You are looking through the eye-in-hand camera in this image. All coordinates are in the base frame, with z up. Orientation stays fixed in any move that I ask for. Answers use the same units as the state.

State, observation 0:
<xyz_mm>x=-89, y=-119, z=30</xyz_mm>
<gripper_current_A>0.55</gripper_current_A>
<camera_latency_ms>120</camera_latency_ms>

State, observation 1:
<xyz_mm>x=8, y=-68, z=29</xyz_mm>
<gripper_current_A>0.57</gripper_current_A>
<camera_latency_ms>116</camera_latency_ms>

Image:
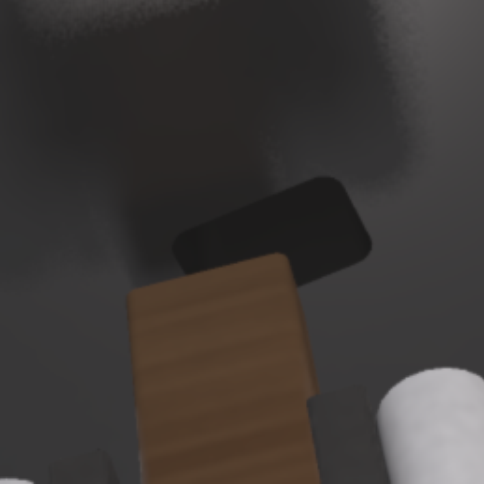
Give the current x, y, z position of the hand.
x=8, y=-68, z=29
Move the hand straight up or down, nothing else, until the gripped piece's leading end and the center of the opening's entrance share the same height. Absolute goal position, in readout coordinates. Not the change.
x=8, y=-68, z=26
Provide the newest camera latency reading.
116 ms
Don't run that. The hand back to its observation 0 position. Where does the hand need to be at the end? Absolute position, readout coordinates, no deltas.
x=-89, y=-119, z=30
